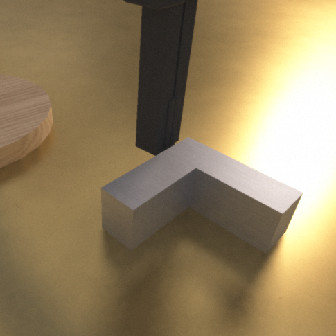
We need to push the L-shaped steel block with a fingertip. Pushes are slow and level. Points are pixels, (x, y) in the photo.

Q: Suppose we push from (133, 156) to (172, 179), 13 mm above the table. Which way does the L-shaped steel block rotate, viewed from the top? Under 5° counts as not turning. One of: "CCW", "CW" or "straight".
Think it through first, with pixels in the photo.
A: In the photo, it goes mostly right.
The center of mass is at (194, 193).
The push's line passes through the center of mass.
Pushing right, through the center of mass, slides it with almost no turn.
Answer: straight
